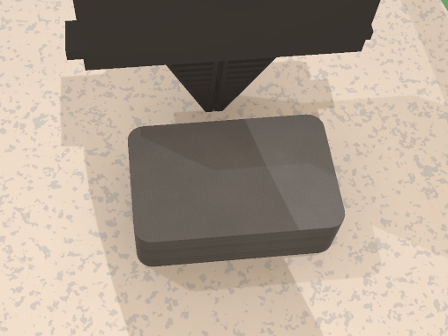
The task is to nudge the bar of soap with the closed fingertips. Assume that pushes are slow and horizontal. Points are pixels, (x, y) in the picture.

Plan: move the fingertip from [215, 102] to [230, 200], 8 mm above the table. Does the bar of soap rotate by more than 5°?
No.
